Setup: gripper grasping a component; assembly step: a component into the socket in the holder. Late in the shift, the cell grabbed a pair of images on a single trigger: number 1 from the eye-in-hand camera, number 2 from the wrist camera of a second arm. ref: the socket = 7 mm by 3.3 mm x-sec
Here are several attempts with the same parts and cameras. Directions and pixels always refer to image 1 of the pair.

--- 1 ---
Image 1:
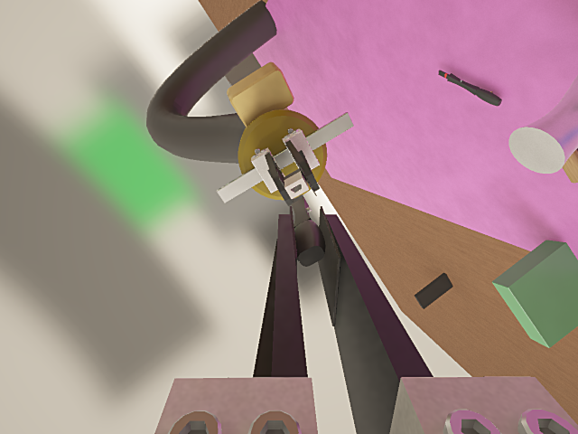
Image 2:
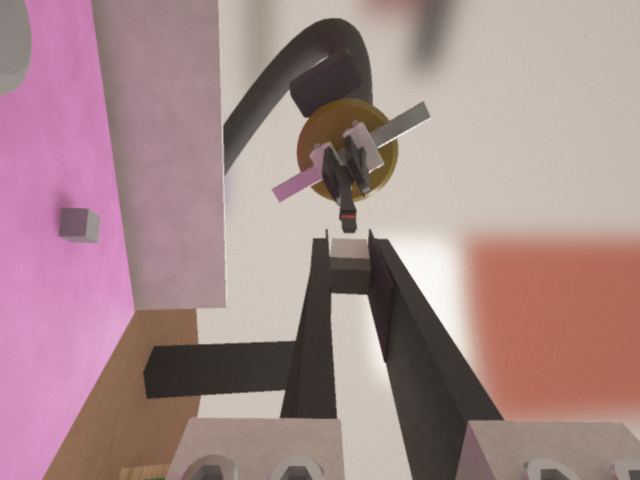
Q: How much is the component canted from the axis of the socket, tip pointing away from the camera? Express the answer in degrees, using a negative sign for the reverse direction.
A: 7.4
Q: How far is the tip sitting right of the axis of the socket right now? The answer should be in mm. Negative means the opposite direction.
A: 0
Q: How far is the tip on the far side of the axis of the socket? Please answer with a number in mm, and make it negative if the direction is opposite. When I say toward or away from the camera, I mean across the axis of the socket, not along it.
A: 0
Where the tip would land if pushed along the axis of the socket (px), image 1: (296, 188)

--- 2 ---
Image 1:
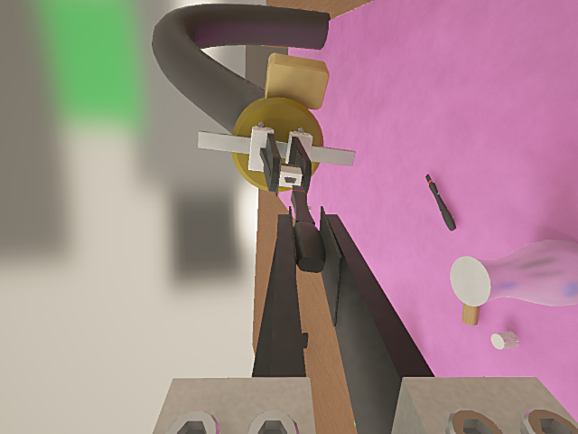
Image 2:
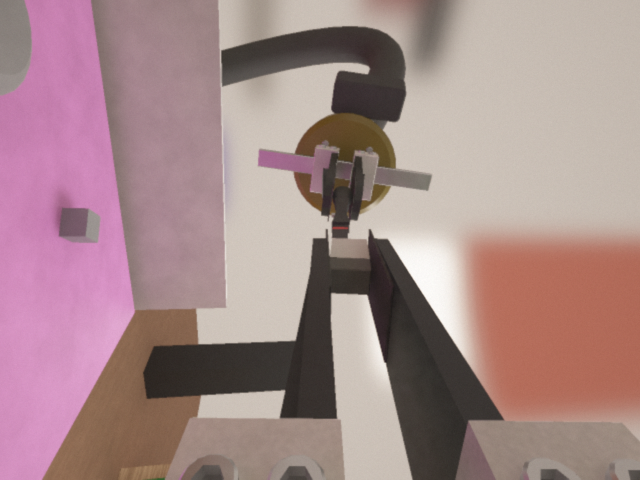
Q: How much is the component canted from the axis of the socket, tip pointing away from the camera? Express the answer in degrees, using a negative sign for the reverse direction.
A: 0.0
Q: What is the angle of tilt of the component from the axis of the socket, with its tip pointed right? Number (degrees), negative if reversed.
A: 0.0
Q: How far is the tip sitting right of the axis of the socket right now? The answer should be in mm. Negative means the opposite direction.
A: 3
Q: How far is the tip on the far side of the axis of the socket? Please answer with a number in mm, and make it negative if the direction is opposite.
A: 2
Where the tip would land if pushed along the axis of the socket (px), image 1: (296, 182)

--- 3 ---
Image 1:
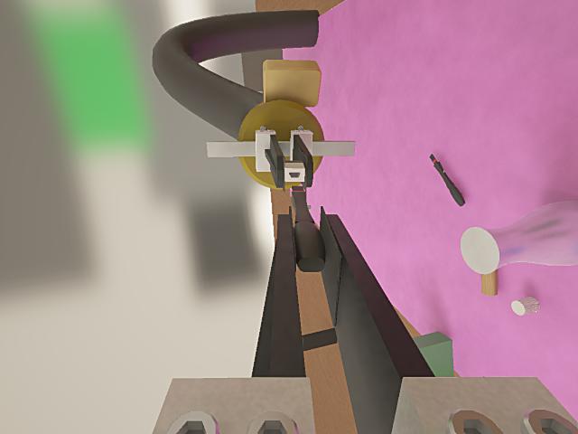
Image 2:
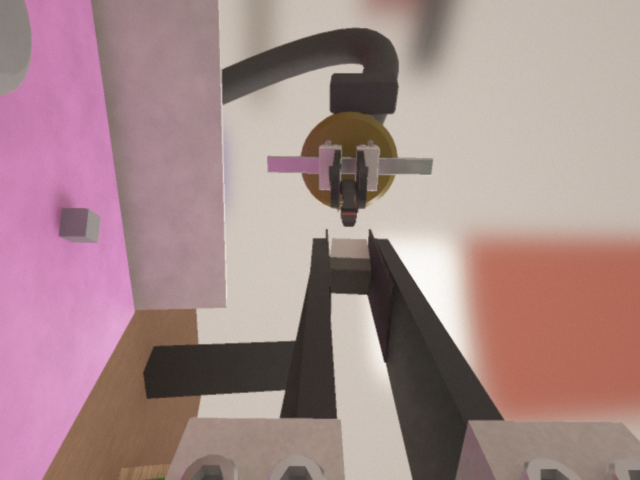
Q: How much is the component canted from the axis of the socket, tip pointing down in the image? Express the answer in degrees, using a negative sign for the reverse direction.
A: 0.0
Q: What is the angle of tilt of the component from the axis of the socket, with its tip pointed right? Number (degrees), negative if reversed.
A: 0.0
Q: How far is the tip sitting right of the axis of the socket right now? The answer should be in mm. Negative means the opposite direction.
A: 0
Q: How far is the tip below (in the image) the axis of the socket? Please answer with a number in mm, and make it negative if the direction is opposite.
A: 0
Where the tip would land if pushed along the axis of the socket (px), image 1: (294, 175)

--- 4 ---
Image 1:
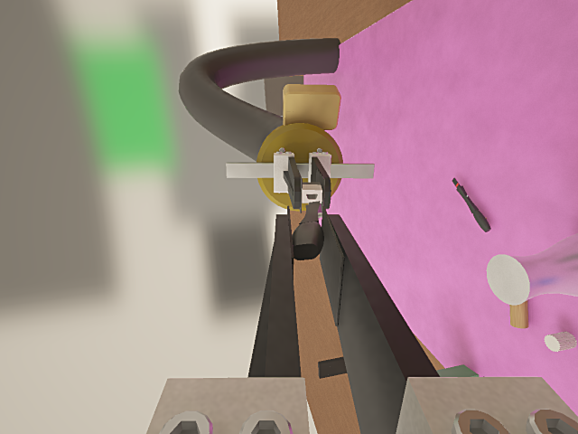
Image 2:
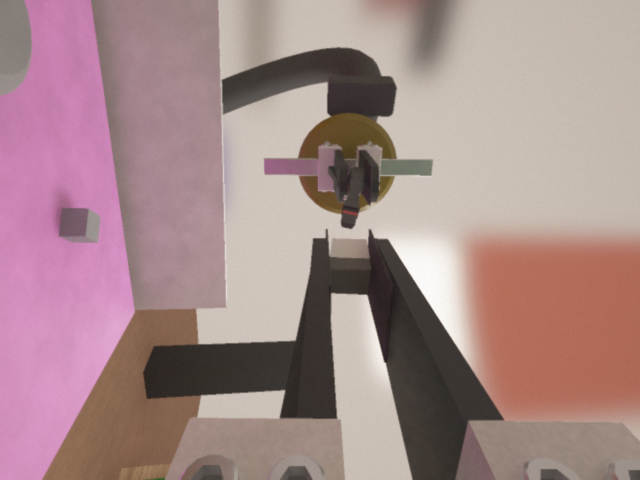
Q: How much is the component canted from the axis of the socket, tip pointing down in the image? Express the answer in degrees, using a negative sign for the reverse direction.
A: 5.1
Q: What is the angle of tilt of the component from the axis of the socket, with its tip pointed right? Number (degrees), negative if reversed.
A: 4.7
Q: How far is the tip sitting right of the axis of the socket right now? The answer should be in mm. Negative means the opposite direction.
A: 1
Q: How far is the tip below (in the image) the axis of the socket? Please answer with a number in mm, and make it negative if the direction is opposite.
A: -1
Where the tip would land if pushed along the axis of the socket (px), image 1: (313, 194)

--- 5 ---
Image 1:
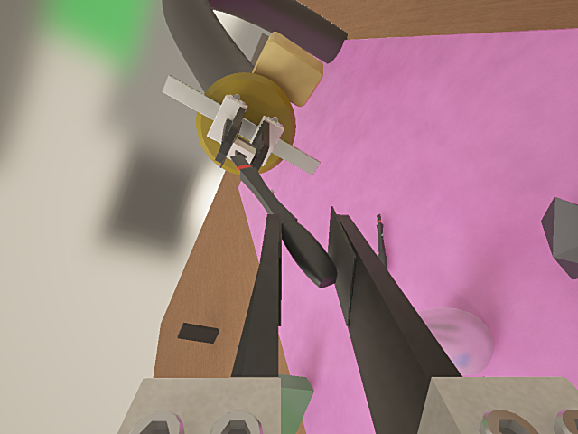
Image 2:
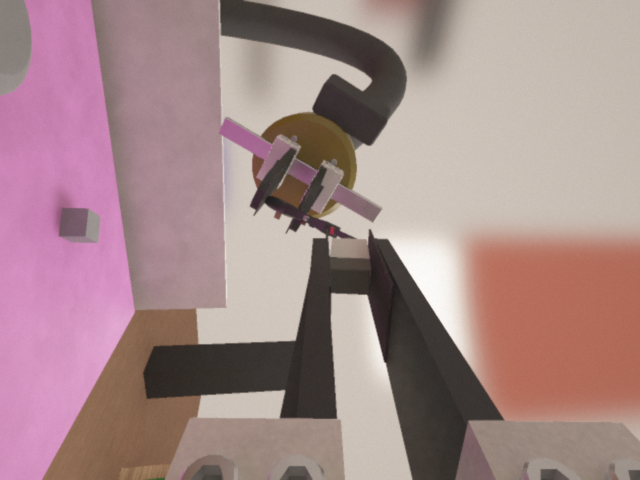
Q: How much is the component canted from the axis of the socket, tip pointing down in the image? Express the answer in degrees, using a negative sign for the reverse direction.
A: -19.0
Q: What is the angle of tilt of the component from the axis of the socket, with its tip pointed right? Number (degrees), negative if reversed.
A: -26.8
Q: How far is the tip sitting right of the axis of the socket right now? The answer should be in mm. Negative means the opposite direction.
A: -1
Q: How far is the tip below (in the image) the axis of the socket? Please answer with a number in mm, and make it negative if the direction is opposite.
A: -1
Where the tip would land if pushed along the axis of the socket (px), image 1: (238, 154)

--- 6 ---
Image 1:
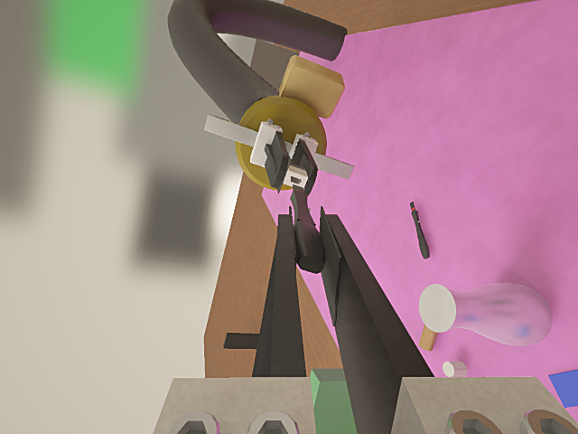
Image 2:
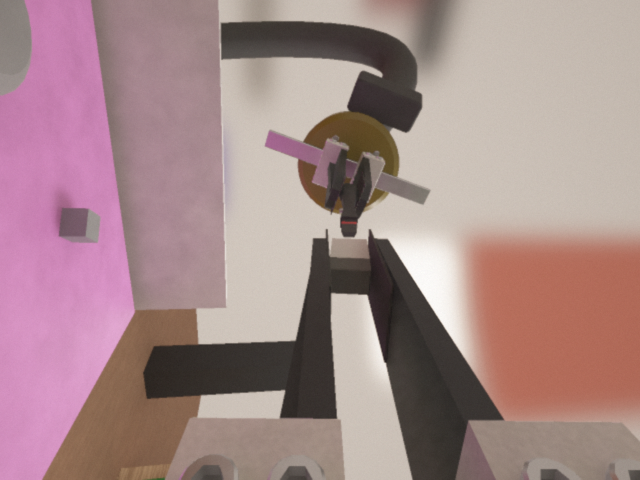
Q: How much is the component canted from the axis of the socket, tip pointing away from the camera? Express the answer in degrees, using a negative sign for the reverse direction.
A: 0.0
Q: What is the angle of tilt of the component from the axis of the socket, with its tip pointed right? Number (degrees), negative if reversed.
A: 0.0
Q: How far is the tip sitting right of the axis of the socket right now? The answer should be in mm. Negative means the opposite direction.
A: 0
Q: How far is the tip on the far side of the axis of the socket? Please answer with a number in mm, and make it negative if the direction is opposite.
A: 0
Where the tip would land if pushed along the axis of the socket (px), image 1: (295, 180)
